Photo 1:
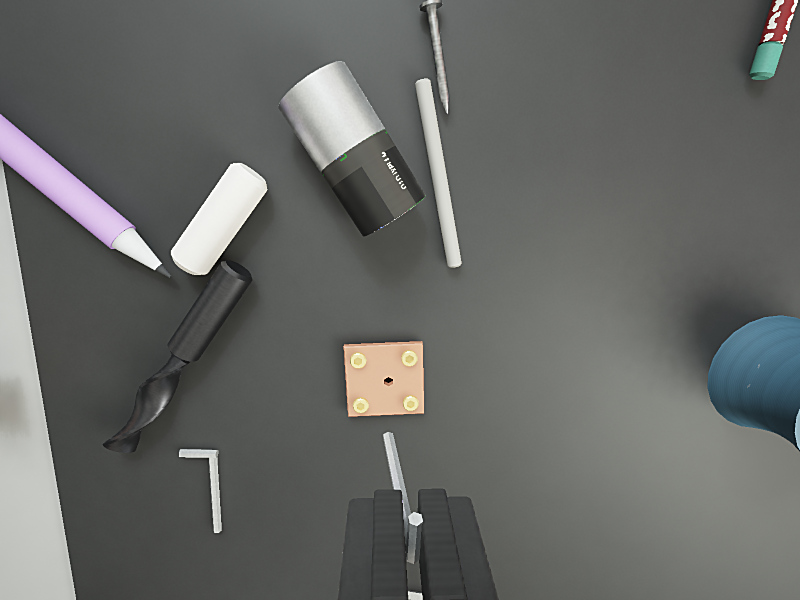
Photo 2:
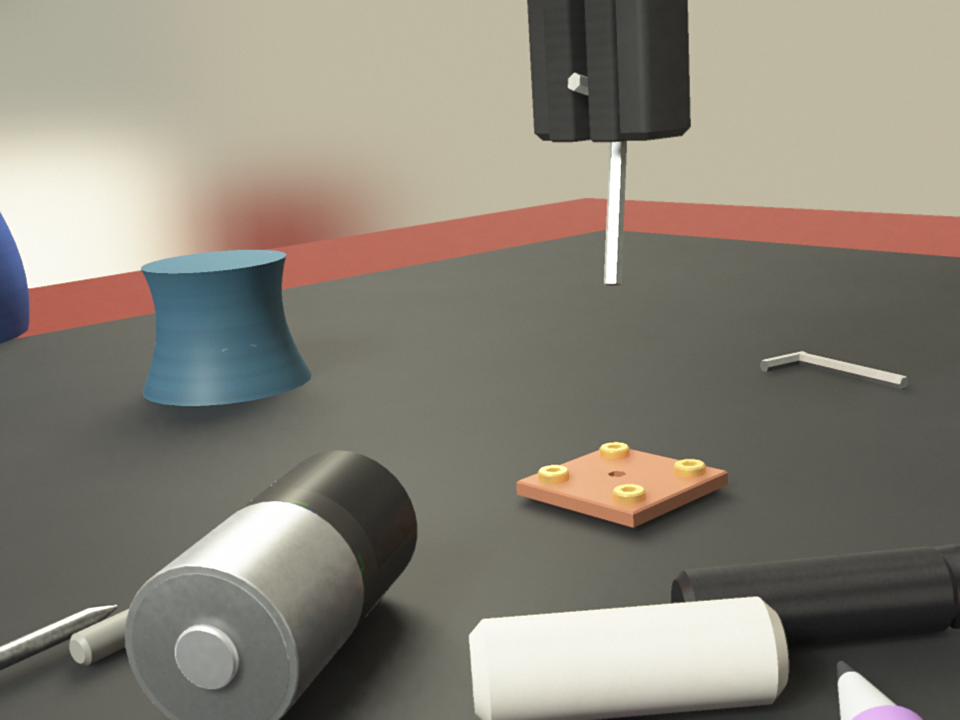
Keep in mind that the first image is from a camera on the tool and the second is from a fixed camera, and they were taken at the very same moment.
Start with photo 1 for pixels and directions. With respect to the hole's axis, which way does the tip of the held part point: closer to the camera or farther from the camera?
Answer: Closer
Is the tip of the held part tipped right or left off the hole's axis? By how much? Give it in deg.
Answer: 8° left
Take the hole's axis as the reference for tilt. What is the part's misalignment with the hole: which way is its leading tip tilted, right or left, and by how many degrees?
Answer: Left, 8 degrees
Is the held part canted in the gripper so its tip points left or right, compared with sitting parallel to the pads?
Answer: Left
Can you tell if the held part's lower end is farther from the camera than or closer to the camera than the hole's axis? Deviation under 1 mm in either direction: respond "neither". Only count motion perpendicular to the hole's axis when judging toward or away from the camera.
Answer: neither
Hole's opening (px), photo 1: (388, 381)
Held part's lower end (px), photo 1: (387, 435)
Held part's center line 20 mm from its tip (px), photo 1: (399, 489)
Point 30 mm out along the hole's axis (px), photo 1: (389, 419)
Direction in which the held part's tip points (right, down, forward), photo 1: [-0.17, -0.50, 0.85]
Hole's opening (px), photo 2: (616, 473)
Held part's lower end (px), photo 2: (612, 285)
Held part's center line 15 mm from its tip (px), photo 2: (615, 210)
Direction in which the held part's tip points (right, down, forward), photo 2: [-0.05, 1.00, -0.07]
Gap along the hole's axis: 39.7 mm
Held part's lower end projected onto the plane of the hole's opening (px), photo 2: (620, 474)
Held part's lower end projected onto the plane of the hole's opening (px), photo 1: (387, 382)
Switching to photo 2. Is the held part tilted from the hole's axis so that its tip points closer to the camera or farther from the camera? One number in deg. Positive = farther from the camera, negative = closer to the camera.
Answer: -18
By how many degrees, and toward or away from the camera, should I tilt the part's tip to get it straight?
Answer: 18 degrees, away from the camera.
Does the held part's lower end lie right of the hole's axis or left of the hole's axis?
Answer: Right
